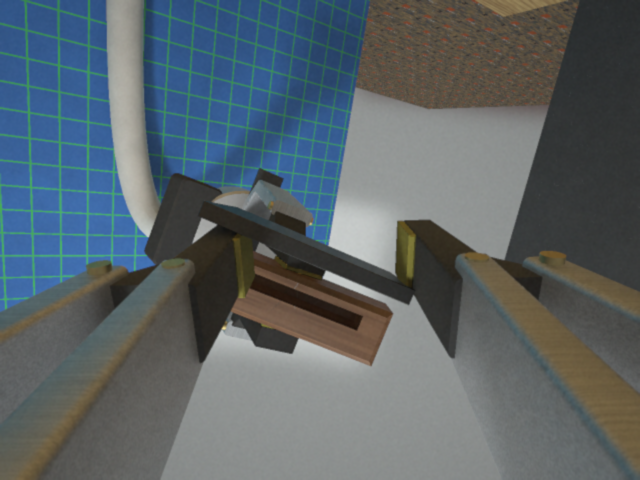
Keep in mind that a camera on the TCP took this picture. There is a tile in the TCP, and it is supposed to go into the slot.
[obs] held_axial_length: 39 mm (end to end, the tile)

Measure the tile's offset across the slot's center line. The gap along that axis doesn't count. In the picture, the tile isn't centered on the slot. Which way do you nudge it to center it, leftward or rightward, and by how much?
Leftward, 11.2 mm
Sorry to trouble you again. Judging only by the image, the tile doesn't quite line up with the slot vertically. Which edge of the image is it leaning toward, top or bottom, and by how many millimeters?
Top, 19.5 mm
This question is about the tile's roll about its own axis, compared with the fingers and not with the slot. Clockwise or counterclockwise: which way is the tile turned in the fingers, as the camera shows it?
clockwise
